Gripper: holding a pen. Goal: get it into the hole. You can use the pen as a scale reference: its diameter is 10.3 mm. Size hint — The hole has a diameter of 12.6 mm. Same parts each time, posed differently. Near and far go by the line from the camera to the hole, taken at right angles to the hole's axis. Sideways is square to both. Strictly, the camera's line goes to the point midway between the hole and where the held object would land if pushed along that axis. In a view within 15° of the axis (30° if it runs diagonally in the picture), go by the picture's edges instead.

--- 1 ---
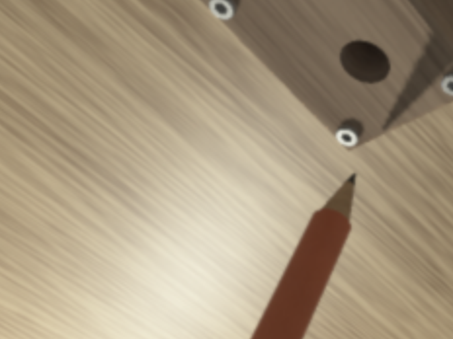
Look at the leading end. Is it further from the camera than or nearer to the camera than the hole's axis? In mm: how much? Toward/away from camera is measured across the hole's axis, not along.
further, 30.9 mm

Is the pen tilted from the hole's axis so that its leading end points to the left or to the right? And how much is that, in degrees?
right, 1.9°

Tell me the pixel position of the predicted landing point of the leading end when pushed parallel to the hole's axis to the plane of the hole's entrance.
(361, 157)

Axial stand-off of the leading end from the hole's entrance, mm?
7.0 mm

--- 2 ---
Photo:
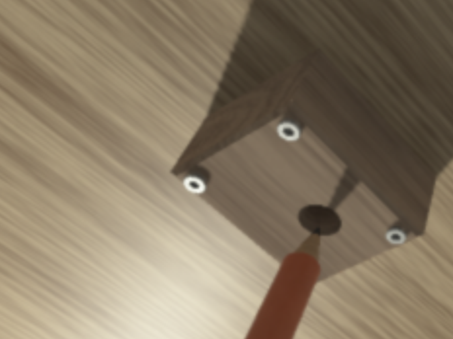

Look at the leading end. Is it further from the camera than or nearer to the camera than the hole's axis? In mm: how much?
further, 2.0 mm

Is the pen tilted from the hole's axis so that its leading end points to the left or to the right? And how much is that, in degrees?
right, 2.2°

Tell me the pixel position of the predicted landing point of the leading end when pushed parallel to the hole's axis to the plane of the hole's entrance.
(319, 225)

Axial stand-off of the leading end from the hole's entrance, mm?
1.3 mm

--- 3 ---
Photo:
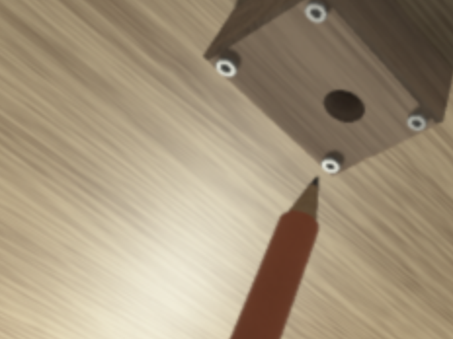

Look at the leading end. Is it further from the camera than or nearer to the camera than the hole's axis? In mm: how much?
0.0 mm

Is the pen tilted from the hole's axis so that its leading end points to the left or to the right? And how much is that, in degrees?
0.0°

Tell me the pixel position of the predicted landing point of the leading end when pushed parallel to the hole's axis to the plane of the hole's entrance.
(344, 106)

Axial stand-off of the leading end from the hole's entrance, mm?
31.9 mm

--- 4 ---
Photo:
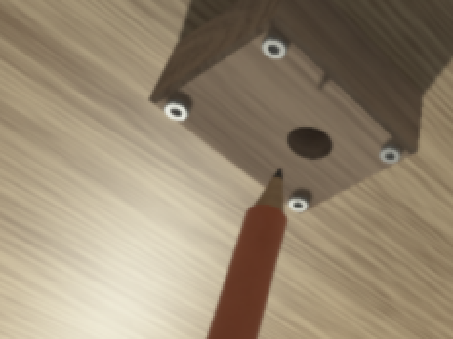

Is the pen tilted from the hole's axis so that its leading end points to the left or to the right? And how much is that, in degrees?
right, 0.3°

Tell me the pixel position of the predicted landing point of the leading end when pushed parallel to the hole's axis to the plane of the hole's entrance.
(287, 141)

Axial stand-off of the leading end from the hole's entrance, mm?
11.1 mm

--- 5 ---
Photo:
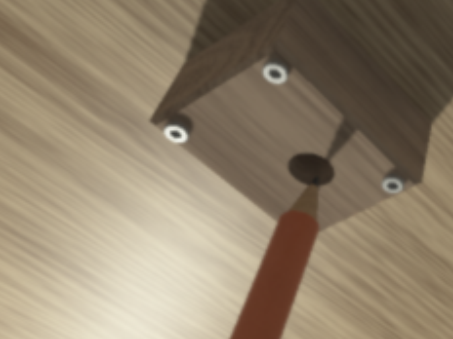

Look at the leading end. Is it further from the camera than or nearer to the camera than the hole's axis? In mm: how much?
further, 0.1 mm

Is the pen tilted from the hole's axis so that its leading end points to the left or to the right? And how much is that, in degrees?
right, 2.2°

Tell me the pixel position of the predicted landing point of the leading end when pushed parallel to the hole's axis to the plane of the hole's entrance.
(318, 172)

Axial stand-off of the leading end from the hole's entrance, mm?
2.0 mm
